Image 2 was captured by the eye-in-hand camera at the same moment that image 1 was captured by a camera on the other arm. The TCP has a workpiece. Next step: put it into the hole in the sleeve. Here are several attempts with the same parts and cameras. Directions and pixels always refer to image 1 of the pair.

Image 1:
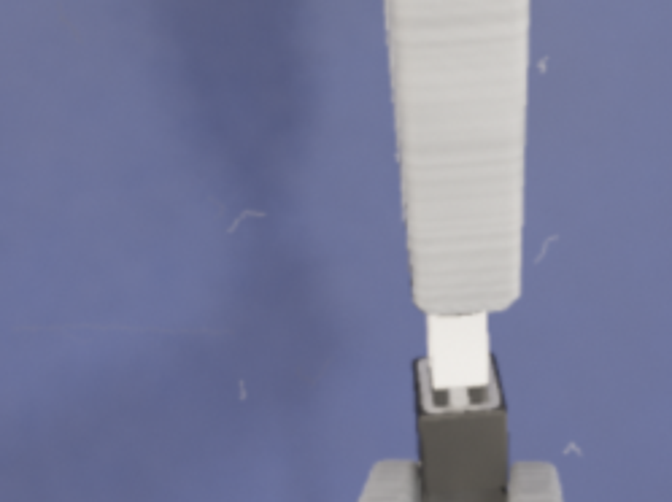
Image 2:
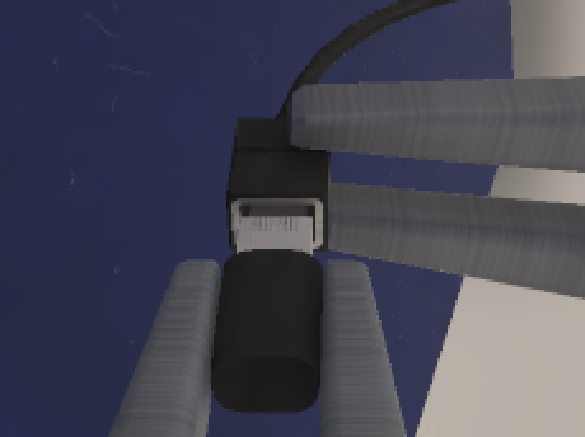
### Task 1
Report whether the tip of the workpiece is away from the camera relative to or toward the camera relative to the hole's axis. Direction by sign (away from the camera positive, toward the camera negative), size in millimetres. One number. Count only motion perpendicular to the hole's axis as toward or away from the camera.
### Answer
0.0
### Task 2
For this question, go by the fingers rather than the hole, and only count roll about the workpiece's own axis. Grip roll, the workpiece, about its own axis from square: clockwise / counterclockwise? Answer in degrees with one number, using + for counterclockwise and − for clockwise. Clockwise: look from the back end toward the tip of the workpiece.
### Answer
0
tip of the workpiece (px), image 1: (457, 365)
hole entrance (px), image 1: (457, 382)
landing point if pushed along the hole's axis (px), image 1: (457, 382)

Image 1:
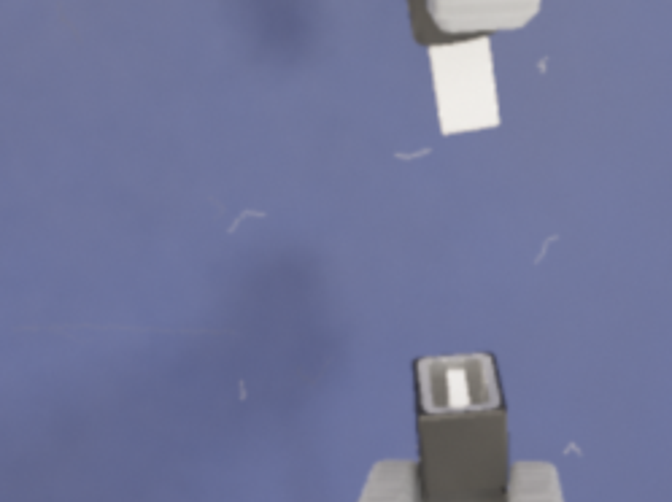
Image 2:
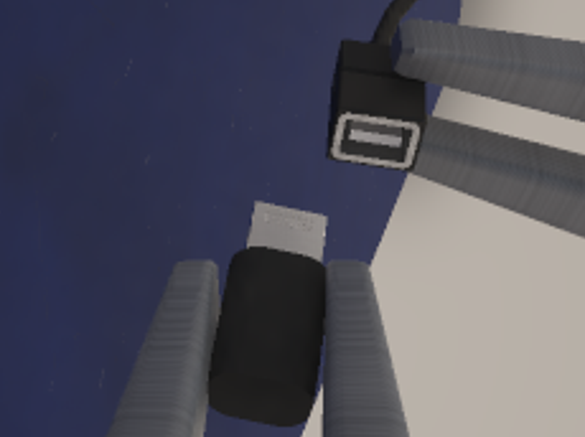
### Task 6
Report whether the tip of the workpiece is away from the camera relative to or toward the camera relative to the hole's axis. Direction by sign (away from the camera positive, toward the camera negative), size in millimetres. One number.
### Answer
14.0
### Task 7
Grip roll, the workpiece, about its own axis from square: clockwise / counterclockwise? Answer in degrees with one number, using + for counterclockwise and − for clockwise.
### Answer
-13
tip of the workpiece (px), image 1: (468, 115)
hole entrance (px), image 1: (457, 382)
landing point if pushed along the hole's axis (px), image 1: (475, 329)

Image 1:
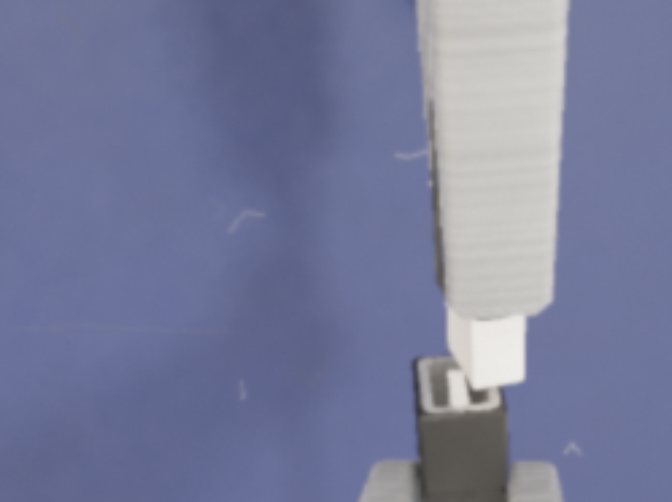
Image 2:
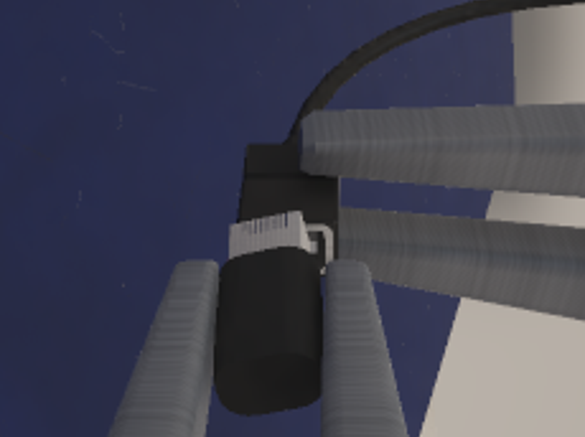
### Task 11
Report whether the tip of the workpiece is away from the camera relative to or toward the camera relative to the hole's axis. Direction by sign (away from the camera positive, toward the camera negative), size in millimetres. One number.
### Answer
2.8
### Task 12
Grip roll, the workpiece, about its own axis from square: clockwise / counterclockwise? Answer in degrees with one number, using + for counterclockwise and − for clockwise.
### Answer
12
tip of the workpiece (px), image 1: (485, 363)
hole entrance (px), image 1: (457, 382)
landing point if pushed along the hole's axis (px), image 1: (485, 370)
